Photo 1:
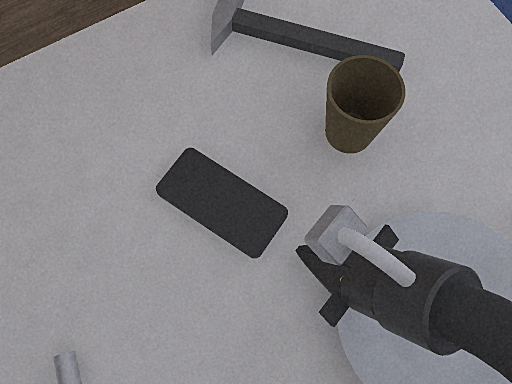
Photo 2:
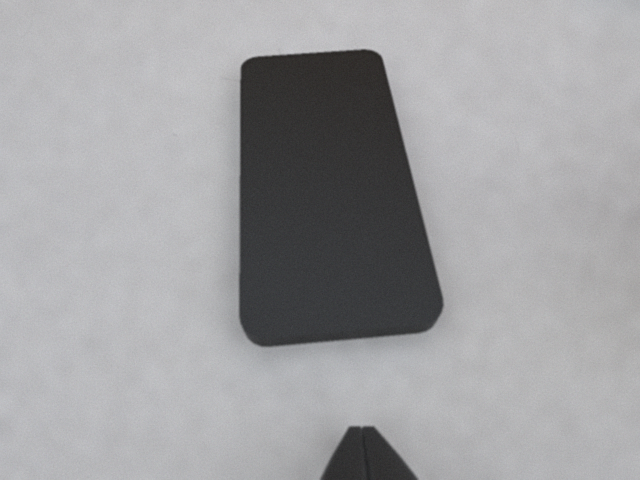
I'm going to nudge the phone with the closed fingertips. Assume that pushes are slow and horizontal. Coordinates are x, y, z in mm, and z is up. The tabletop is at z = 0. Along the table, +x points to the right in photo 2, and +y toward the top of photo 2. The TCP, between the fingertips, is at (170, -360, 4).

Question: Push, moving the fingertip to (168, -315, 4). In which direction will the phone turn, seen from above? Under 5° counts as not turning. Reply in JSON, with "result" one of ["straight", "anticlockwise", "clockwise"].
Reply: {"result": "straight"}

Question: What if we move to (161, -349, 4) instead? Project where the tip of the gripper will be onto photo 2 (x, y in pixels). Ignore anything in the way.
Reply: (329, 400)
